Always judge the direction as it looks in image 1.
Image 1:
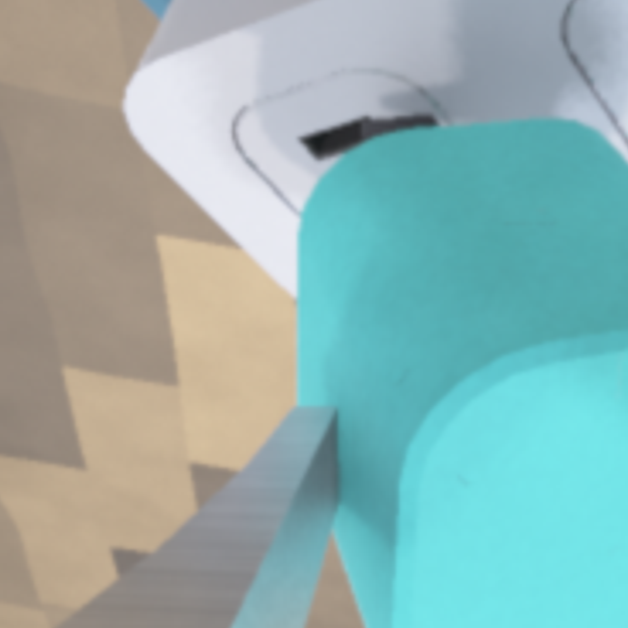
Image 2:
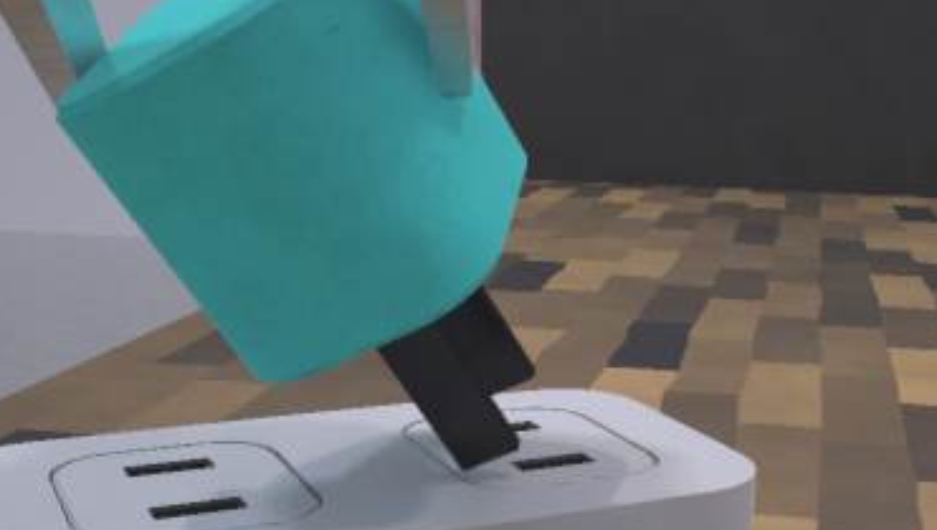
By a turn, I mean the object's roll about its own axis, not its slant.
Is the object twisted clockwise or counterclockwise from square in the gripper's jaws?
clockwise
